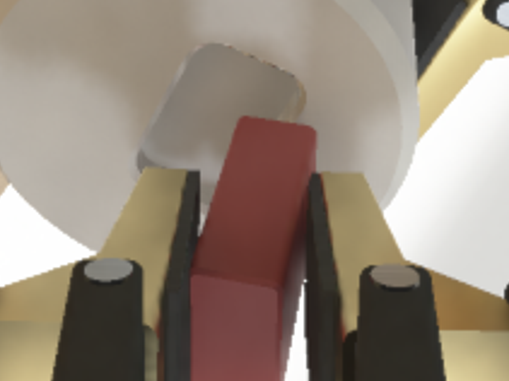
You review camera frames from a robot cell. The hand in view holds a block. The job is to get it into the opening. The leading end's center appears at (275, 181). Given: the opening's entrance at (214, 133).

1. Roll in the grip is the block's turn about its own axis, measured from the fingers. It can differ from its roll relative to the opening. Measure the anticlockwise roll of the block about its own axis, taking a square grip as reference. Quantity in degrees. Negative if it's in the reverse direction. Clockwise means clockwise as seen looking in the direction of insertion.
0
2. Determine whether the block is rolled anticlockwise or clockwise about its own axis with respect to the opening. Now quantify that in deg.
Anticlockwise, 24°
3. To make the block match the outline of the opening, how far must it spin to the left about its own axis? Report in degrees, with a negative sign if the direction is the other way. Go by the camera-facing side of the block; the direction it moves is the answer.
-24
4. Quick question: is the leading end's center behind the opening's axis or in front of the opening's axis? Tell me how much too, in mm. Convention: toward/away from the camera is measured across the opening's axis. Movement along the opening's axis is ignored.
Behind, 3 mm
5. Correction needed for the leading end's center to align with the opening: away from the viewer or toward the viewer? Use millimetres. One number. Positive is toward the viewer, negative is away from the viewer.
3
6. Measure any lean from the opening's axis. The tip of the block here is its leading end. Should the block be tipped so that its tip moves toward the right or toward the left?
Its tip should move toward the left.
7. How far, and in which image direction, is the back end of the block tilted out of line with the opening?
6° to the left
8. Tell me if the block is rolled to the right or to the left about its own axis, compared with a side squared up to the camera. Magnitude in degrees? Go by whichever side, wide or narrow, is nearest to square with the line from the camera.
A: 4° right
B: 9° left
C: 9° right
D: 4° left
B
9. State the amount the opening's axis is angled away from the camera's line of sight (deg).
42°
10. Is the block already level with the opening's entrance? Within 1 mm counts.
No
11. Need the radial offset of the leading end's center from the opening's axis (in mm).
10 mm
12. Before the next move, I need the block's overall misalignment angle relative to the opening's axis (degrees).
6°
